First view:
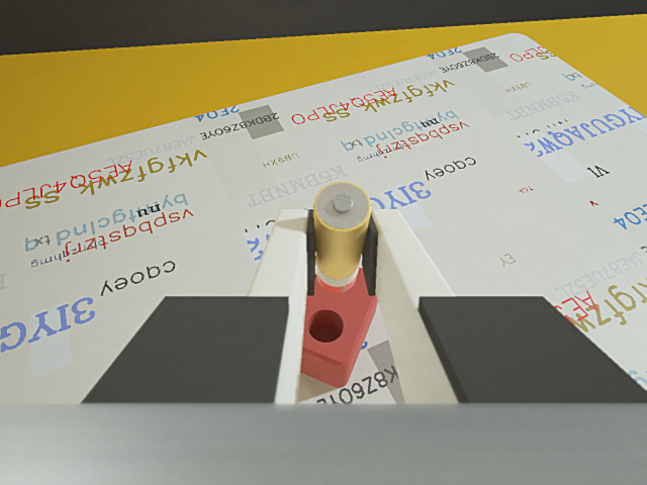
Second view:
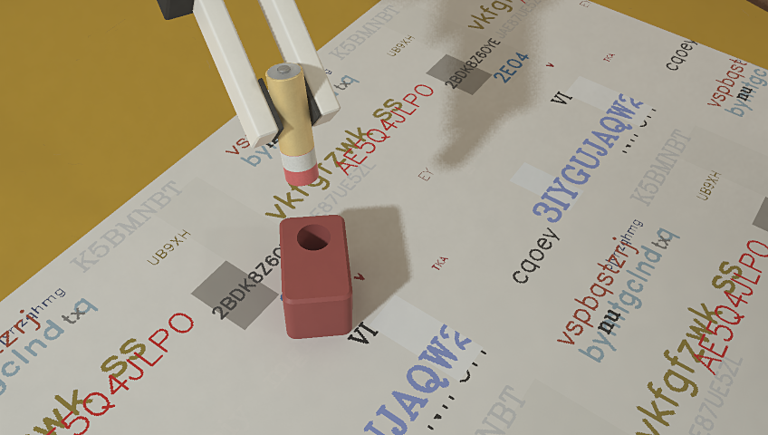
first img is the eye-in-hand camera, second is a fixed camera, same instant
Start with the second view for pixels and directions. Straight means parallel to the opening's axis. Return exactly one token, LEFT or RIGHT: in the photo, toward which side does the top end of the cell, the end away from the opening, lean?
LEFT
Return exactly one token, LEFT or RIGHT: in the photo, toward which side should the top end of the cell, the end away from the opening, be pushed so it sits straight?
RIGHT
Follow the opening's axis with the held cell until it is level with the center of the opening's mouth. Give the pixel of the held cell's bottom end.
(306, 239)
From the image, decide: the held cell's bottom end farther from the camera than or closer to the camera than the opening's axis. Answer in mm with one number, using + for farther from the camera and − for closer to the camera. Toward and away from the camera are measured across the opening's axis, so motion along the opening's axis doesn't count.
-1.3
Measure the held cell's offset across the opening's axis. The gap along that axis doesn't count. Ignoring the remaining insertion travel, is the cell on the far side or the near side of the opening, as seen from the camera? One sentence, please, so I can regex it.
It is on the near side.
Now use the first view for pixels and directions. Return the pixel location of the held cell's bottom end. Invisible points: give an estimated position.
(336, 274)
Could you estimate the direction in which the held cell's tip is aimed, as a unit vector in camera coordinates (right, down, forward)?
[0.00, 0.41, 0.91]
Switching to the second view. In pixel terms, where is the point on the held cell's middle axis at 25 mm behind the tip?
(293, 126)
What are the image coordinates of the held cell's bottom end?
(302, 176)
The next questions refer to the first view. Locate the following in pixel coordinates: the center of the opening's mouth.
(325, 325)
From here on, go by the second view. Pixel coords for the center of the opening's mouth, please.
(313, 237)
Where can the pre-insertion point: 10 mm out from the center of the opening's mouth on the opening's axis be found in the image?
(312, 223)
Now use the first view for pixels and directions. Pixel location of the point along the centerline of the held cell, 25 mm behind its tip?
(339, 246)
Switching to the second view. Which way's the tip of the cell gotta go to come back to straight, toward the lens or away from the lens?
Away
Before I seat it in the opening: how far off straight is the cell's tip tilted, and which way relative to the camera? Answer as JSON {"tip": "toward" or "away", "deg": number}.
{"tip": "toward", "deg": 11.0}
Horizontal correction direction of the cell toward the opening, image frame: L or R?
R
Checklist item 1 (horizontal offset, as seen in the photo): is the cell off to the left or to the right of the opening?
Left
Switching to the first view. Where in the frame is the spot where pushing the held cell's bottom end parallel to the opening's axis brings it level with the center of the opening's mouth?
(333, 325)
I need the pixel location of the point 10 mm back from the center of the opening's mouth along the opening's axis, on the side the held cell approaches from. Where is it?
(325, 315)
